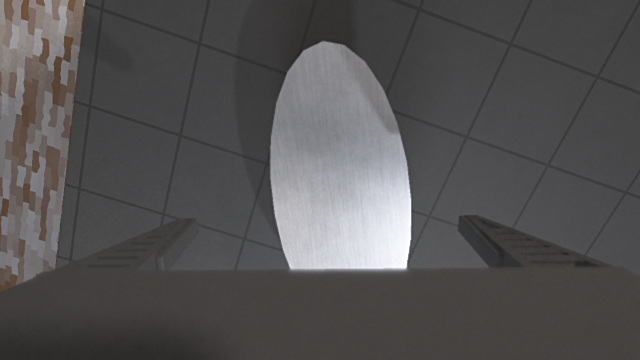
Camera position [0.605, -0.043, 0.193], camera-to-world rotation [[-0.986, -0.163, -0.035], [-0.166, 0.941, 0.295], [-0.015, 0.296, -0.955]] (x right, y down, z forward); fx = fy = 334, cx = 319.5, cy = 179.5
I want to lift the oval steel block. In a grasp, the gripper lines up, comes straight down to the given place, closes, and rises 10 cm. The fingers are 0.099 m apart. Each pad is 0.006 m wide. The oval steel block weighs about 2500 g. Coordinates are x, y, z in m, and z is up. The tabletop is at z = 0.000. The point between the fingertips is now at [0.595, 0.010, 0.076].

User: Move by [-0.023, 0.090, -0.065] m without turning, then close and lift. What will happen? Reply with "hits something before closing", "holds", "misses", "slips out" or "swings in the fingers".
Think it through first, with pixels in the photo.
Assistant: Open fingertips: [260, 313] and [413, 312]
Their height above the table: 0.012 m
Way in: clear.
Between the pads: nothing. They close 0.003 m to the side of it.
Answer: misses

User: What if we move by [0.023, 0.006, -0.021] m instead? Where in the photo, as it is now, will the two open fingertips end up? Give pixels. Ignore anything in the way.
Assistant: [163, 209] and [385, 206]

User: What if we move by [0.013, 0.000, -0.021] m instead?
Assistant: [187, 200] and [411, 197]

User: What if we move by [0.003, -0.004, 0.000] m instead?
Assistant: [192, 215] and [453, 212]

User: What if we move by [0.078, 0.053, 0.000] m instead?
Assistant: [6, 308] and [239, 307]

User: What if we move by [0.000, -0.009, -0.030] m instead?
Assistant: [223, 179] and [438, 176]

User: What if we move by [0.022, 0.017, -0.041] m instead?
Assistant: [181, 215] and [375, 213]

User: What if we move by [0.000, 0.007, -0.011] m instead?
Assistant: [206, 229] and [443, 227]
